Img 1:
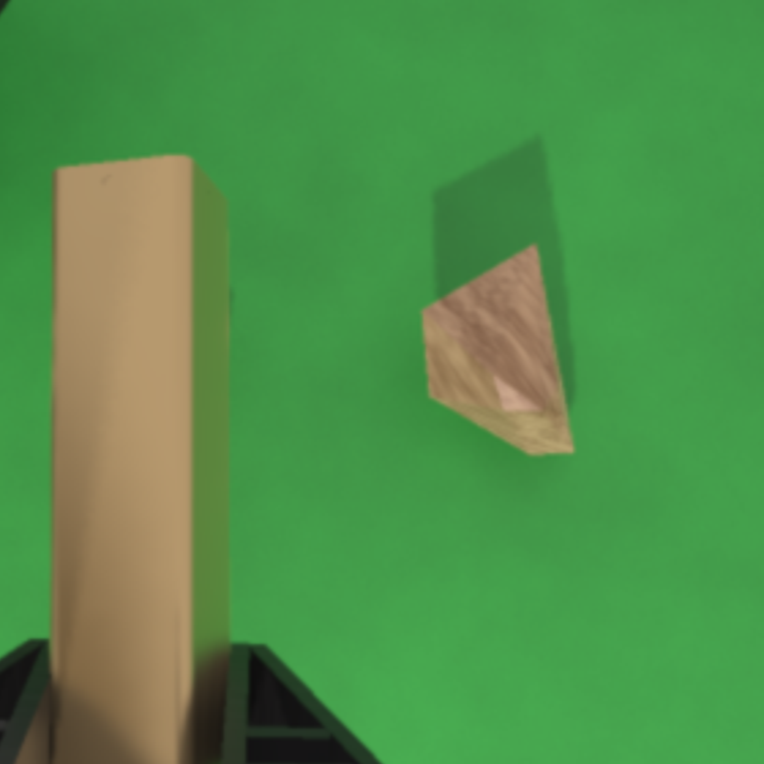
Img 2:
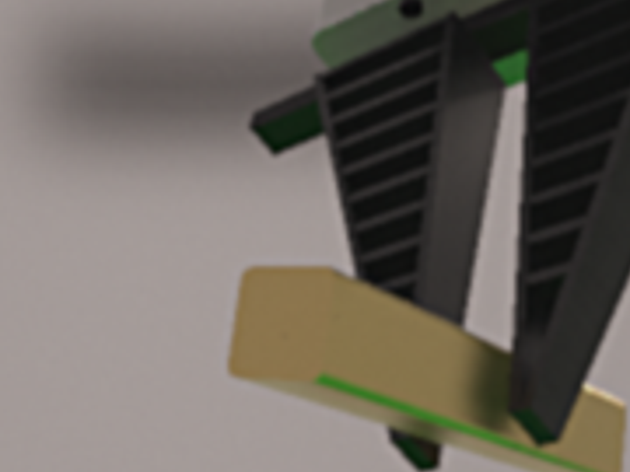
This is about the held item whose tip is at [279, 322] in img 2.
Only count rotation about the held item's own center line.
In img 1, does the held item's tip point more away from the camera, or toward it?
away

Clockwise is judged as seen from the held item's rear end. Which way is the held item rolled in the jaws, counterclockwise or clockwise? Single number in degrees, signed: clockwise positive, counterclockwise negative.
-15.9

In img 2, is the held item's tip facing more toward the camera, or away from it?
toward

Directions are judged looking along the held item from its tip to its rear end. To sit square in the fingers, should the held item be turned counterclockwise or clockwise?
counterclockwise
